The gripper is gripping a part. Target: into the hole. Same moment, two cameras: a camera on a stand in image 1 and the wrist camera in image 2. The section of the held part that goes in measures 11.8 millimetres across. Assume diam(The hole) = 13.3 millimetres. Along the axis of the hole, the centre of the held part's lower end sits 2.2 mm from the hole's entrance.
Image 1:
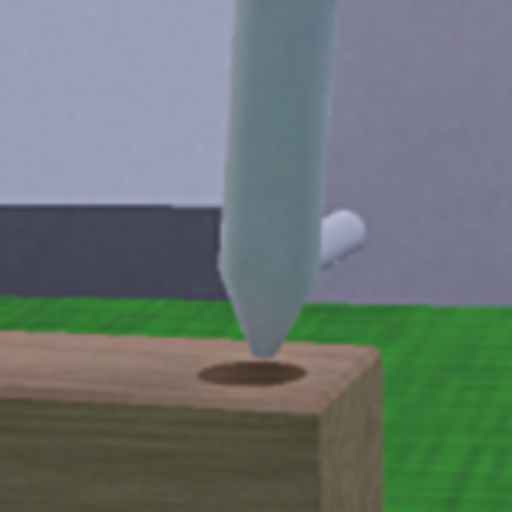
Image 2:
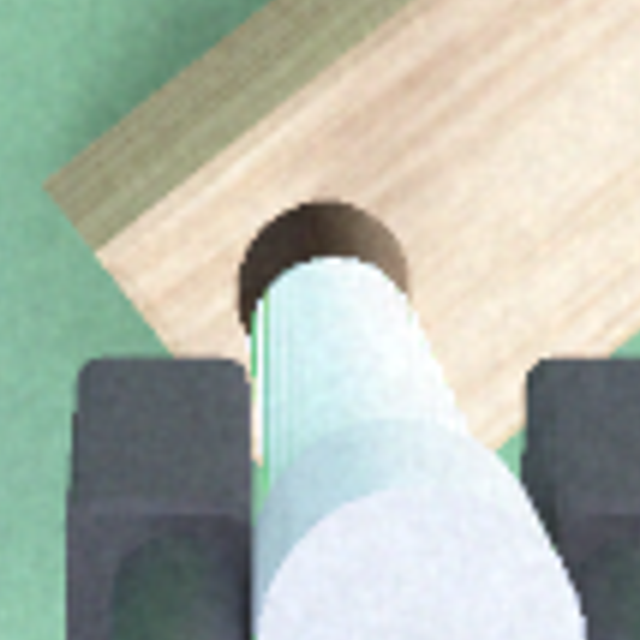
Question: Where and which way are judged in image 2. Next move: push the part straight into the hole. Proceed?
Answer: Not yet. Swing the part's tail end 9 degrees to the right, pivoting on its tip. Move the part 0.16 cm toward the top of the picture. Then guide it straight in.
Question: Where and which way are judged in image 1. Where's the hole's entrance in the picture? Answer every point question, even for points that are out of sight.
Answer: [252, 373]
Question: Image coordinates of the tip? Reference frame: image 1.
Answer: [263, 354]
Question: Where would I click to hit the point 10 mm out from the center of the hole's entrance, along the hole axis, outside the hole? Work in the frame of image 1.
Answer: [250, 291]
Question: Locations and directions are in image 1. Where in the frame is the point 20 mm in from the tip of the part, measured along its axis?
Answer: [273, 193]
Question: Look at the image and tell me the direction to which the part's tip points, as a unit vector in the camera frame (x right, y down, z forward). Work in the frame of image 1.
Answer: [-0.05, 0.93, 0.36]
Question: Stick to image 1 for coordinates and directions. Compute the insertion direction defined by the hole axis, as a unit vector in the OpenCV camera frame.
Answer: [0.03, 0.97, 0.23]
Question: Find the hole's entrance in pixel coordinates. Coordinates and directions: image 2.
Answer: [323, 290]
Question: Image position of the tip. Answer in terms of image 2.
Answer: [326, 316]
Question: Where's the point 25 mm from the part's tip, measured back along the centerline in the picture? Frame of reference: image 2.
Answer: [345, 384]
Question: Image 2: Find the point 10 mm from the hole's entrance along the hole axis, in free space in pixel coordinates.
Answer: [353, 314]
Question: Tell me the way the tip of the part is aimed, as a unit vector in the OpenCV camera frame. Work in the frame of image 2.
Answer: [0.00, 0.01, 1.00]
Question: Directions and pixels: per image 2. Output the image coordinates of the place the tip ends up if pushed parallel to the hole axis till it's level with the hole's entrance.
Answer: [320, 311]
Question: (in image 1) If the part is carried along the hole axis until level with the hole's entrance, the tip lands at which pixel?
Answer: [264, 372]
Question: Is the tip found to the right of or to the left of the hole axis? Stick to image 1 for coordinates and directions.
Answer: Right
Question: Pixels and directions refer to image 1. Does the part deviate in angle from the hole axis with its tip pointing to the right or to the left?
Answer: Left
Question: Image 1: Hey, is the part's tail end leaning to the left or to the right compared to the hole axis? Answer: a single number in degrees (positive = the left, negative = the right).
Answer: -5
